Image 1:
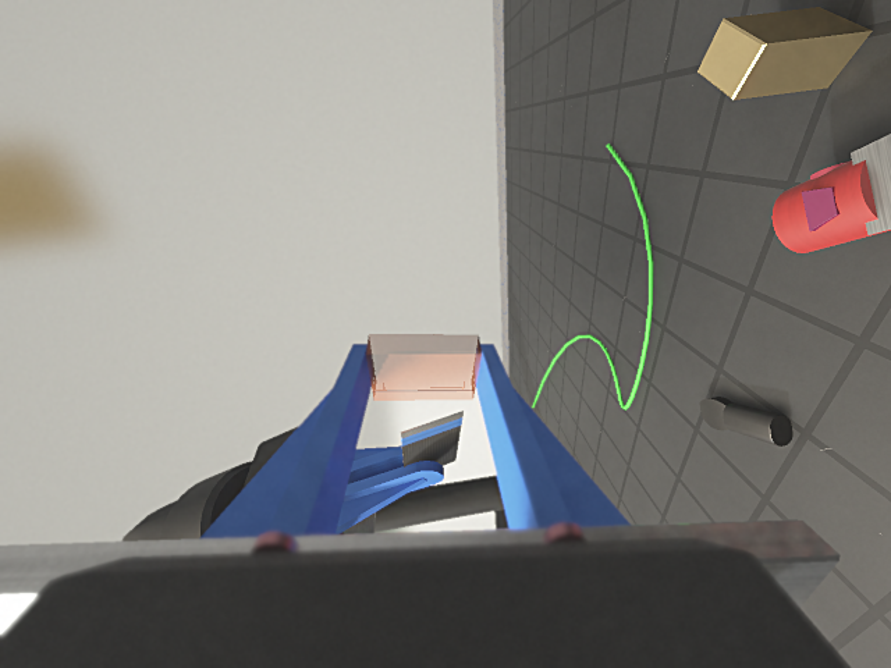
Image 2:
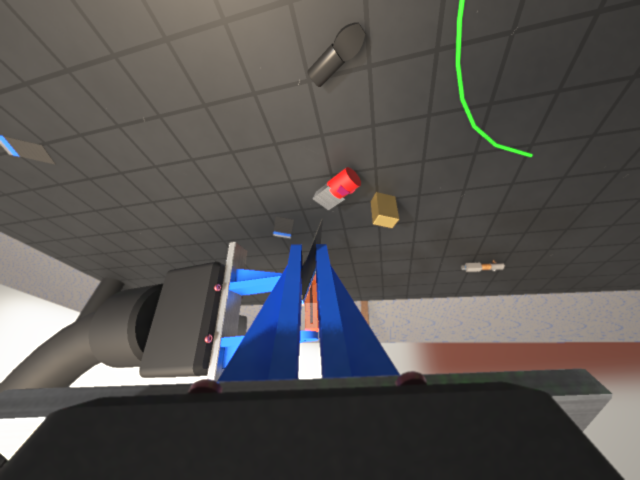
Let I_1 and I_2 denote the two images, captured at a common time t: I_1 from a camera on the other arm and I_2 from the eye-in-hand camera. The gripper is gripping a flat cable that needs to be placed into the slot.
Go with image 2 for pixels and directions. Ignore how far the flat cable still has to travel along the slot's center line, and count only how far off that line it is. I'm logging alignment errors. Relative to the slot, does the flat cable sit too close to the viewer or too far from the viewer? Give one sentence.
It sits too far from the viewer.
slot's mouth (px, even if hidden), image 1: (424,390)
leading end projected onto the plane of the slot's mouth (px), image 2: (311,294)
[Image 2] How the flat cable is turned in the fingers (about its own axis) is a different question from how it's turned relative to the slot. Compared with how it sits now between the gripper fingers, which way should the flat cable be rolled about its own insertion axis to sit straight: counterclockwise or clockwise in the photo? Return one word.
counterclockwise
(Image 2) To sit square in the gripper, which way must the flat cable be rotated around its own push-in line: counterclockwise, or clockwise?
It must be rotated counterclockwise, by 20.4 degrees.
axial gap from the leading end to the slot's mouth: 20.3 mm
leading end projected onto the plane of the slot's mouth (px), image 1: (434,390)
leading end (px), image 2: (311,283)
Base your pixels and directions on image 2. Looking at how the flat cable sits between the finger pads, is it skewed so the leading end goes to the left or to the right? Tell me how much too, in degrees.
0.0 degrees
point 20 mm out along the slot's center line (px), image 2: (311,289)
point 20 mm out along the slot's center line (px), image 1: (424,421)
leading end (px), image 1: (432,421)
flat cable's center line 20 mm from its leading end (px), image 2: (311,269)
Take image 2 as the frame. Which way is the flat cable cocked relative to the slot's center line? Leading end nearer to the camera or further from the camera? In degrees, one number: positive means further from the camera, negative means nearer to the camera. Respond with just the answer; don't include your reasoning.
0.0
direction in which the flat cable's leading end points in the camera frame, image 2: [-0.03, 0.48, 0.87]
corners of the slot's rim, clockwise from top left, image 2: (309,278), (312,278), (313,322), (310,322)
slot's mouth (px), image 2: (311,299)
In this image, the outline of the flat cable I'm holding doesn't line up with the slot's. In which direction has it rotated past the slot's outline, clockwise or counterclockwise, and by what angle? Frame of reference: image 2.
Clockwise, 20.4°.
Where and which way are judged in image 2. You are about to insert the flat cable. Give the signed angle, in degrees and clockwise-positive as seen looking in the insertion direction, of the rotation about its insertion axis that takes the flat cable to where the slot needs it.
-20.4°
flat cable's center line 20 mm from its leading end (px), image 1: (432,446)
